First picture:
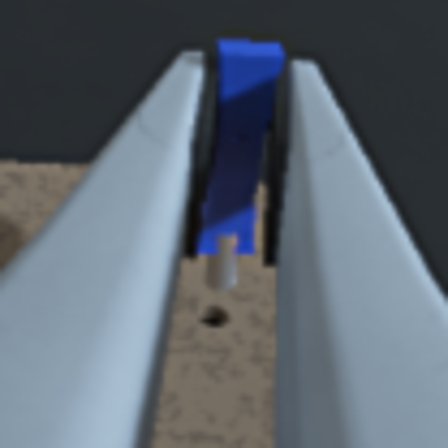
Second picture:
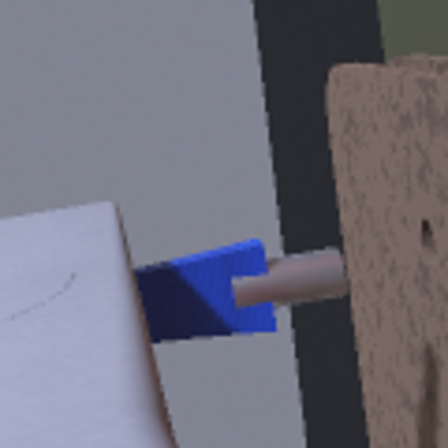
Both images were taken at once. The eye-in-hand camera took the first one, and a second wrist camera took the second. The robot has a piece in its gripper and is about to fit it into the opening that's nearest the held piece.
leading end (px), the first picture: (218, 282)
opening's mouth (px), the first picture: (213, 316)
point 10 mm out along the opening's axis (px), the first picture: (223, 259)
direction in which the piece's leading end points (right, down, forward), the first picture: [-0.13, 0.92, 0.36]
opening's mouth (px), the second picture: (428, 246)
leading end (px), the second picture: (340, 271)
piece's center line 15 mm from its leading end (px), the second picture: (159, 302)
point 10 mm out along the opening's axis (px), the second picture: (309, 263)
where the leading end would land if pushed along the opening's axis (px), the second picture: (436, 257)
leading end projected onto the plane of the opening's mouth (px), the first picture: (211, 326)

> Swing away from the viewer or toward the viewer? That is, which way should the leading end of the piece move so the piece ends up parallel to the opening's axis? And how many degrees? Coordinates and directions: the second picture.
toward, 0.2 deg

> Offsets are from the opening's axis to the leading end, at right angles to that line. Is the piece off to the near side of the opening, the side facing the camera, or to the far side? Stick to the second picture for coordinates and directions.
near

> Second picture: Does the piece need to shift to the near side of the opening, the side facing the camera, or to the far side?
far
